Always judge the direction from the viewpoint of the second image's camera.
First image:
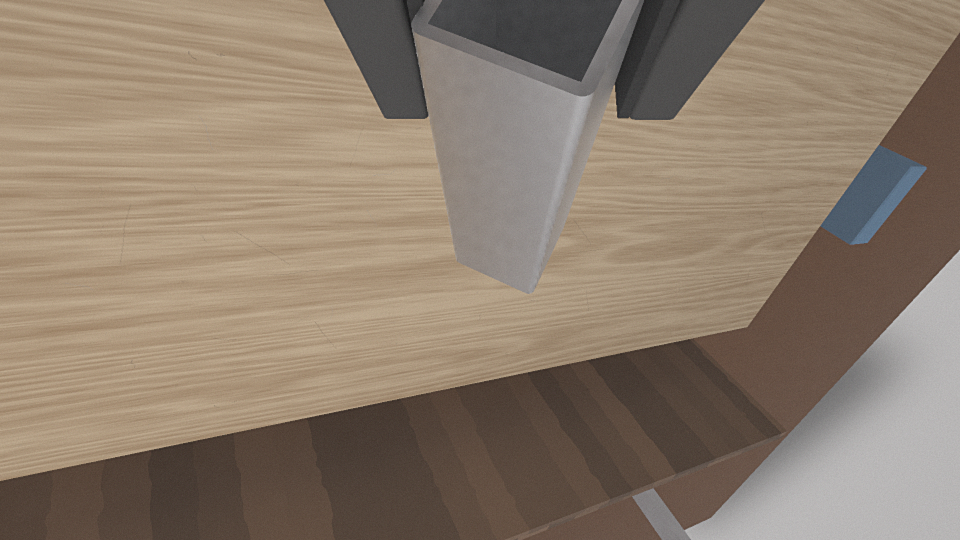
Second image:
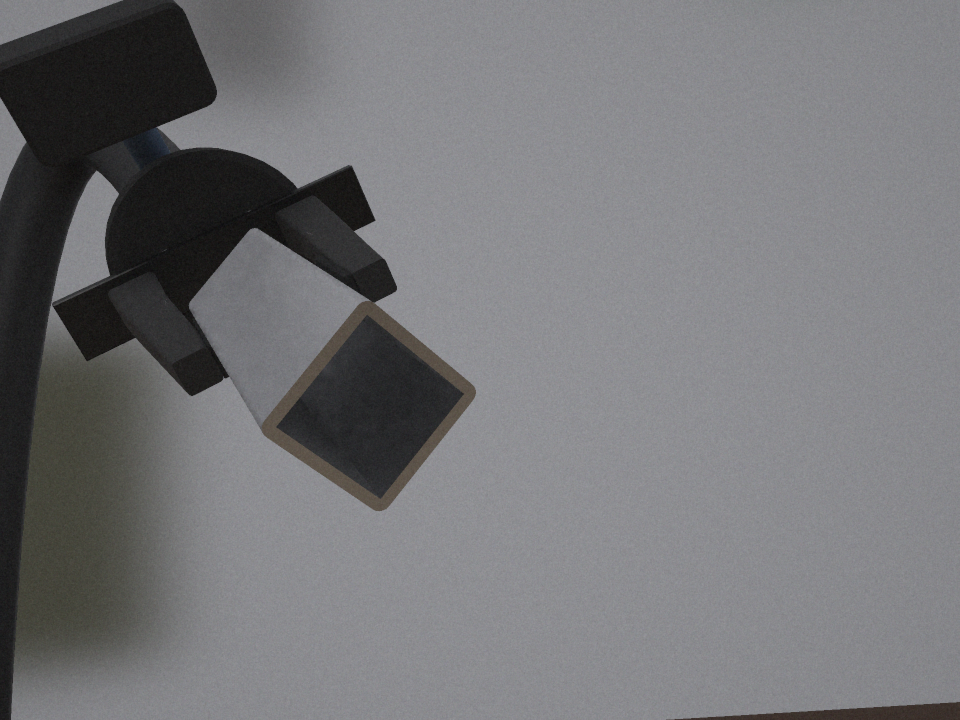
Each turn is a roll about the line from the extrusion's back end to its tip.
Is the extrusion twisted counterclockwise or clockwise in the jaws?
counterclockwise
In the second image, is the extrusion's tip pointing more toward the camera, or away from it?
toward
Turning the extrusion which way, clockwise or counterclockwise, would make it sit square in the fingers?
clockwise
